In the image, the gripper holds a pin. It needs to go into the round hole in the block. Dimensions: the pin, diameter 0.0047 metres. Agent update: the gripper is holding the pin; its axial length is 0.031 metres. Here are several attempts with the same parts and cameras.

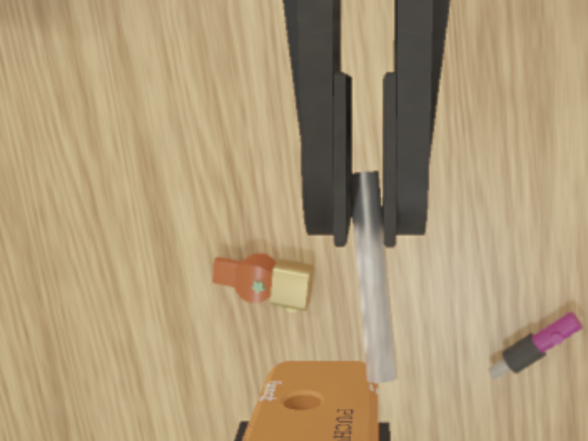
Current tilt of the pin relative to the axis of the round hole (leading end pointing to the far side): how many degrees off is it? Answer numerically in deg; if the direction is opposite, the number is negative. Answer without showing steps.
-11

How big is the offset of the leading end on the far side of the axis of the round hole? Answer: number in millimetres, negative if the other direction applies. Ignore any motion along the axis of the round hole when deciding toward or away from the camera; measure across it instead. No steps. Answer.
0.5

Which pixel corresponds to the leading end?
(382, 378)

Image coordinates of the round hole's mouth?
(302, 399)

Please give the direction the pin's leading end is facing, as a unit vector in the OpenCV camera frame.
[0.09, 0.99, -0.08]

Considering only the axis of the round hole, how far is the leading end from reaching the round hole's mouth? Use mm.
2.8 mm

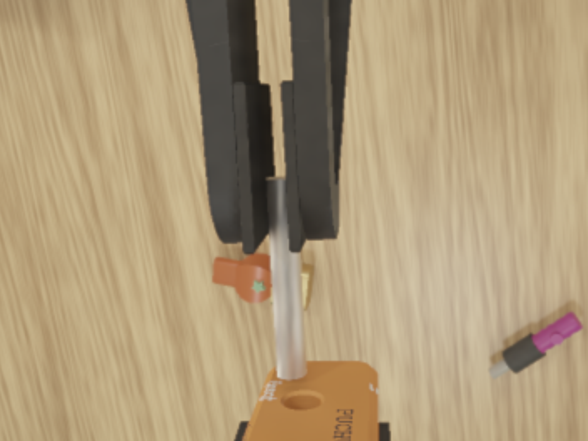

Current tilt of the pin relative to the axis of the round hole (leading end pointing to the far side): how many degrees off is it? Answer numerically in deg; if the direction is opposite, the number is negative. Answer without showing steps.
0

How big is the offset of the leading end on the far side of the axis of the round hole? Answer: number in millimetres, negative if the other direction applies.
6.6

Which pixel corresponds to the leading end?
(292, 373)

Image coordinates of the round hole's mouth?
(302, 399)

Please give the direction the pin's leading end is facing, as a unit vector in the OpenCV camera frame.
[0.04, 0.99, 0.10]

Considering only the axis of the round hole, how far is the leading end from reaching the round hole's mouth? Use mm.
1.4 mm

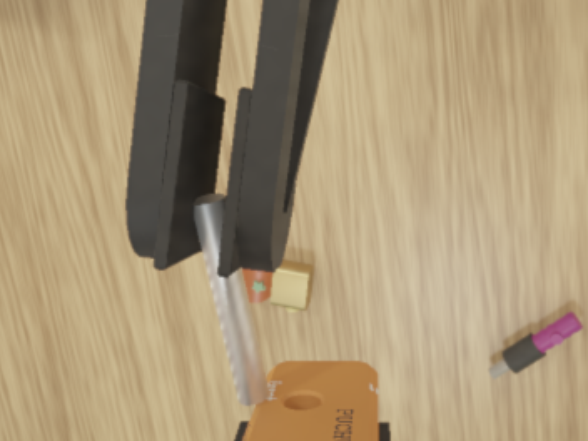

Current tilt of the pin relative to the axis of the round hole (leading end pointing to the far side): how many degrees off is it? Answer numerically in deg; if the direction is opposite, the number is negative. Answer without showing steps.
8

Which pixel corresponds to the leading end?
(253, 395)

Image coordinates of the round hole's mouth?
(302, 399)

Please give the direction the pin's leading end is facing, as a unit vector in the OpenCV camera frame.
[0.16, 0.95, 0.25]

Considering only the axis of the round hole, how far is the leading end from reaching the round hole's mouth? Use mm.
0.7 mm
